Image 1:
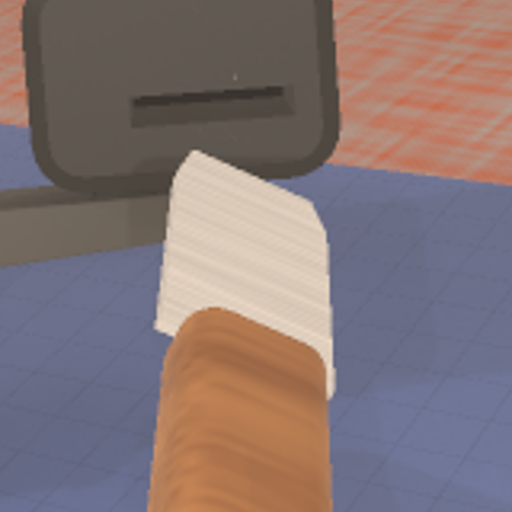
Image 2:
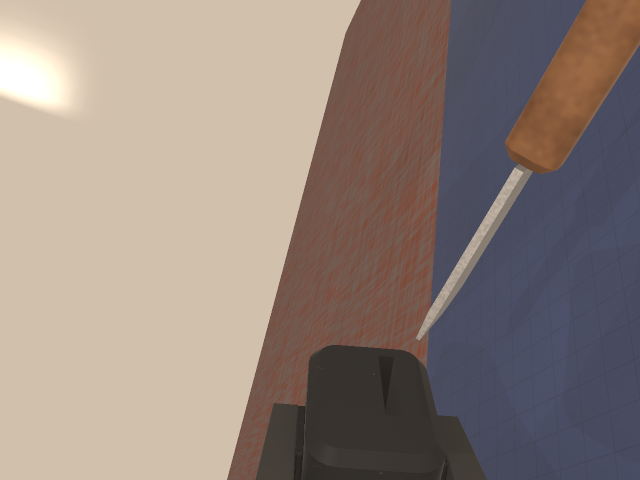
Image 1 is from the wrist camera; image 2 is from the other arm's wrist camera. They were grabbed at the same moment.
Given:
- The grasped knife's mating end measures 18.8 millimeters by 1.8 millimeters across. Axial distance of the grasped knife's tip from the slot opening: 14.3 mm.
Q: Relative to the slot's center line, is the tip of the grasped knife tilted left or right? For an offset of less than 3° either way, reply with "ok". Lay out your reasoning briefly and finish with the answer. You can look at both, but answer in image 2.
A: Tip at [429, 325]
50 mm back along its center line: [550, 126]
If it were straight, that would be at [471, 103]
The difference has a component of 81.7 px right
At about 5.53 px/mm, that's 81.7 / 5.53 = 14.8 mm
Its rear end leans asin(14.8 / 50) = 17° that way, so its tip points left
Answer: left
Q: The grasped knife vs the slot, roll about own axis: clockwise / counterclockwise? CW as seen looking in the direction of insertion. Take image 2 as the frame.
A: clockwise
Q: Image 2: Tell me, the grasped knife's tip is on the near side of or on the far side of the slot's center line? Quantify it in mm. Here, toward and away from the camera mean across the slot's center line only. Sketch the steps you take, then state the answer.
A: Tip at [429, 325], slot at [390, 384]
Gap along the axis ≈ 14.3 mm
Pushed straight in, it lands at [420, 376]
Its miss has a component of 13.9 px to the far side
Scale that way ≈ 2.66 px/mm
Offset = 13.9 / 2.66 = 5.2 mm
Answer: far side, 5.2 mm
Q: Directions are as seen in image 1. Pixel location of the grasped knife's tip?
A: [250, 178]
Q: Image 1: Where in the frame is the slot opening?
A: [212, 106]
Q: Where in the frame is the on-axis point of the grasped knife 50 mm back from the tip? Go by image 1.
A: [243, 399]
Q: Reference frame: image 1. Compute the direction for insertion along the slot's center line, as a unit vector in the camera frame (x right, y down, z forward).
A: [0.05, -0.10, 0.99]
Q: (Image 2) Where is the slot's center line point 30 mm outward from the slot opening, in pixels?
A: [409, 268]
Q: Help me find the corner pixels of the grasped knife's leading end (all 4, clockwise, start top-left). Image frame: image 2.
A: [439, 311], [442, 313], [419, 340], [415, 338]
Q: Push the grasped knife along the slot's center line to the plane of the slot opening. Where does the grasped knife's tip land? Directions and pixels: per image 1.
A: [245, 162]
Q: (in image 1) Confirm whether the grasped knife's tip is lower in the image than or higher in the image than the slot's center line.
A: lower
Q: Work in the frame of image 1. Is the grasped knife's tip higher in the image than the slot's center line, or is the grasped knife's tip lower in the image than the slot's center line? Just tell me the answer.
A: lower
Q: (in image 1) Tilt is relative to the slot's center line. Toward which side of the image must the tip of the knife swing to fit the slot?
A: Left
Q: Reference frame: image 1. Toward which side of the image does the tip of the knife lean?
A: Right
